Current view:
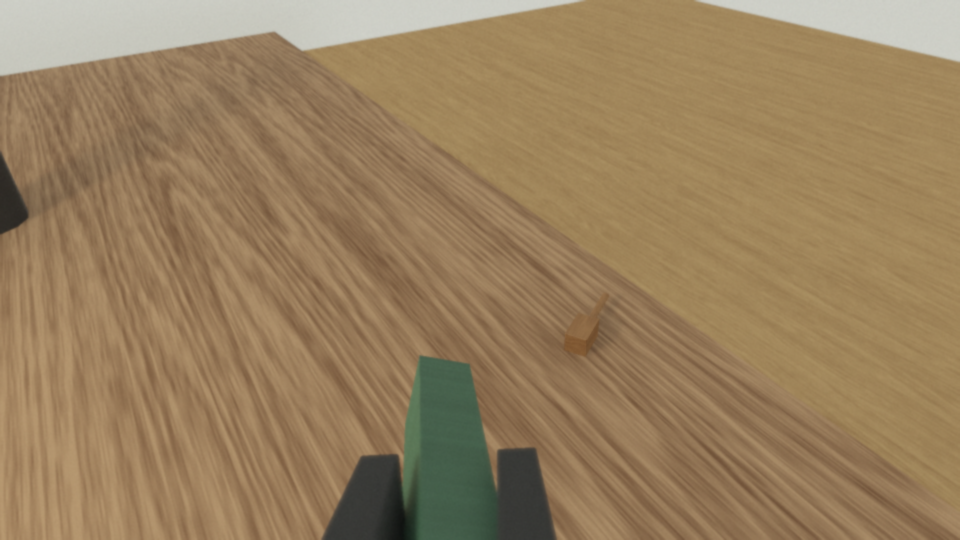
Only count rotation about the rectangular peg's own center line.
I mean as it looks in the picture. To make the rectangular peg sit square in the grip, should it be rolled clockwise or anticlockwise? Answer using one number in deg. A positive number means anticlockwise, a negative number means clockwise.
16
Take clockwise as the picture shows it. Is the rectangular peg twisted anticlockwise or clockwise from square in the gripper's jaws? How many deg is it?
clockwise, 16°
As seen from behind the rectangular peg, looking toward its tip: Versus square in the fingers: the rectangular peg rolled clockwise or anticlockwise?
clockwise
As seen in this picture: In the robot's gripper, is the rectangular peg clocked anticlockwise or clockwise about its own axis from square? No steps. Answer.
clockwise
